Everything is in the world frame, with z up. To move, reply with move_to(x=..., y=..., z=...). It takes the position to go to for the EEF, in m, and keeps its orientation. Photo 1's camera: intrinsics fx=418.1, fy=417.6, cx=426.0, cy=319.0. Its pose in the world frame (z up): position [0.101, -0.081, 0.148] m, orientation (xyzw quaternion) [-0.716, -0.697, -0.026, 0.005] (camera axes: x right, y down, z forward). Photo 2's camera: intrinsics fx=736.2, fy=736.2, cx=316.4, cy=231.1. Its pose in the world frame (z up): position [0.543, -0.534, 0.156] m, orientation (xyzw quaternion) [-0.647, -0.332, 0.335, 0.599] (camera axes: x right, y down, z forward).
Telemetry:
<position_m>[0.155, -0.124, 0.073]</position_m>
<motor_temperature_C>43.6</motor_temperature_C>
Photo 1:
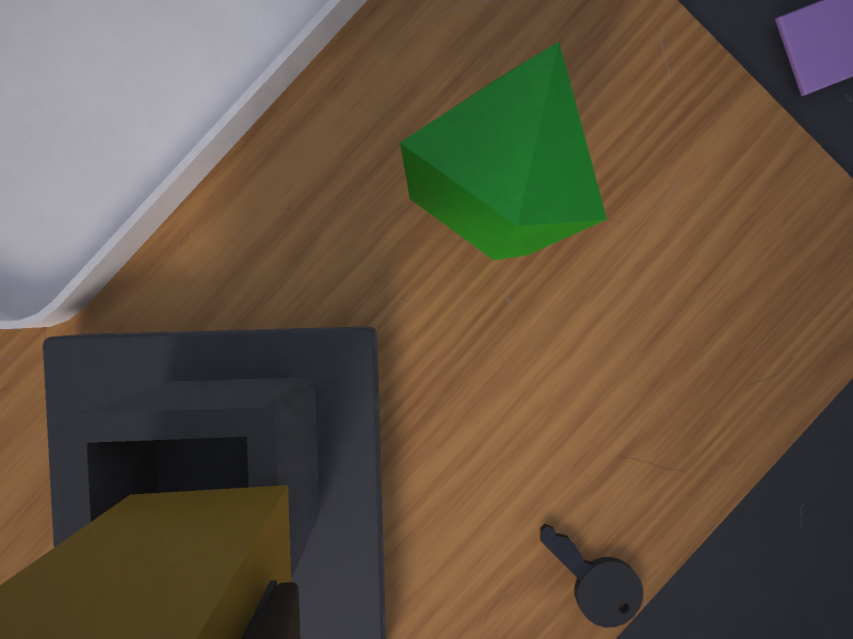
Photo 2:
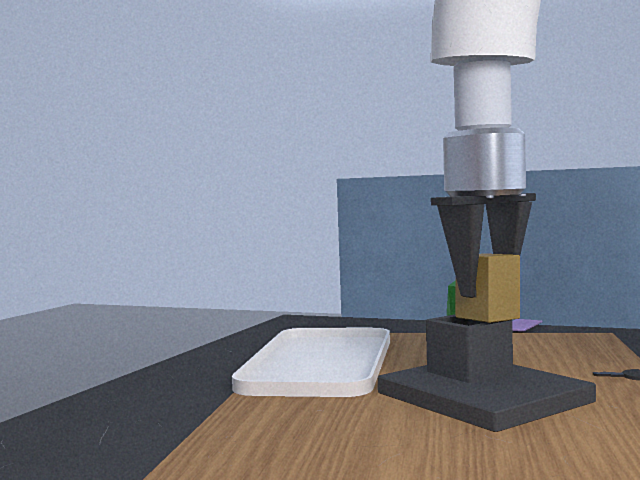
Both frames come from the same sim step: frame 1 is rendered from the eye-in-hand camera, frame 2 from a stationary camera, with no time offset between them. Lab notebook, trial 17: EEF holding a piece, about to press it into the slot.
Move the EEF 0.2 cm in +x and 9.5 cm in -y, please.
move_to(x=0.157, y=-0.219, z=0.073)
